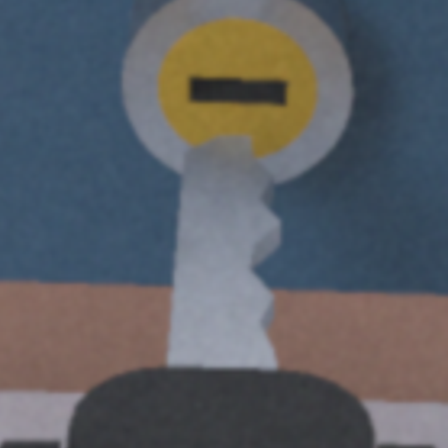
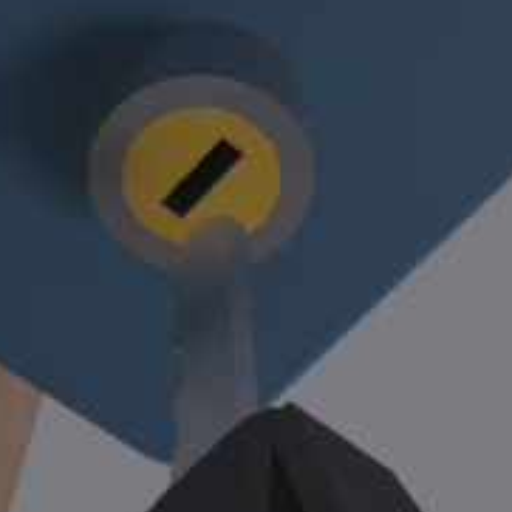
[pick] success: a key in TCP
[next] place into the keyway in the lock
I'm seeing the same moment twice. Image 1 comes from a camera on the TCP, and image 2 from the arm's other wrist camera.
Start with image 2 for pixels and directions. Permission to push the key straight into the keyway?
Yes. It's lined up and straight, so push it straight in.
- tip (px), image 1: (235, 146)
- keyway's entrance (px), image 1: (237, 90)
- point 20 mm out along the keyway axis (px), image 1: (232, 213)
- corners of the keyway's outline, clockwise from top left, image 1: (187, 75), (287, 79), (287, 105), (188, 101)
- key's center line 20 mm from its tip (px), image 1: (229, 280)
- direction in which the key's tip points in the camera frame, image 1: [-0.04, -0.66, 0.75]
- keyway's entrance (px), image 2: (201, 178)
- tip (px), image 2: (204, 235)
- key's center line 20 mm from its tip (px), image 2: (208, 369)
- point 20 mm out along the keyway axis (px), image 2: (206, 301)
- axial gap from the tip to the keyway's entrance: 9.6 mm
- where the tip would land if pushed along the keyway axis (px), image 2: (202, 178)
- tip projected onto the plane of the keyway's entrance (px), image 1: (237, 90)
